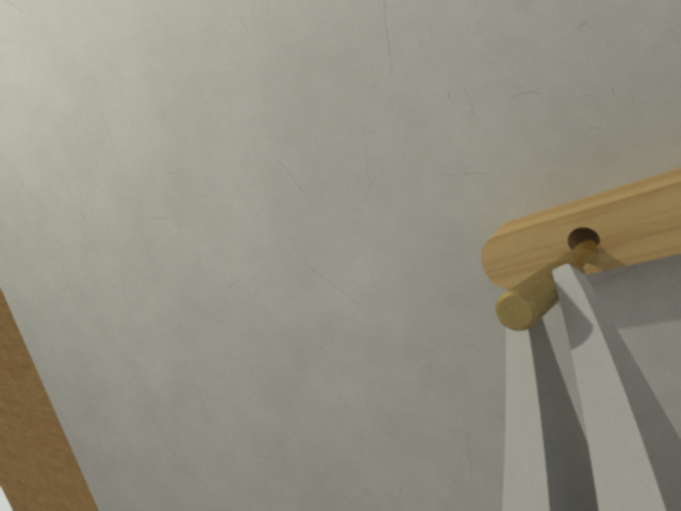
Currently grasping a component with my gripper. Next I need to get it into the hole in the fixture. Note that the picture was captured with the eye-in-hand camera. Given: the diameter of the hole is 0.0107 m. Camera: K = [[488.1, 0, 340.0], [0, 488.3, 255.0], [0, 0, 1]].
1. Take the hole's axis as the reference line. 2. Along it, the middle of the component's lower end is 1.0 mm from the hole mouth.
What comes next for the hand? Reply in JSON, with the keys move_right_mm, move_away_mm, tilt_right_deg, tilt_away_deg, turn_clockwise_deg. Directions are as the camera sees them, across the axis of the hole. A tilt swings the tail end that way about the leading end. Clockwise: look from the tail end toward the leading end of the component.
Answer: {"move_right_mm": -3.5, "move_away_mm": -2.8, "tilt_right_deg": 7, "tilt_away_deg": 8, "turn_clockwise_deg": 0}
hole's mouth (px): (583, 241)
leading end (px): (590, 252)
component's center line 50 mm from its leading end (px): (554, 280)
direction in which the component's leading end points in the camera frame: [0.60, -0.16, 0.78]
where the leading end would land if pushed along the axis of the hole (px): (591, 251)
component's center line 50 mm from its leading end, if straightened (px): (569, 312)
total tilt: 11°
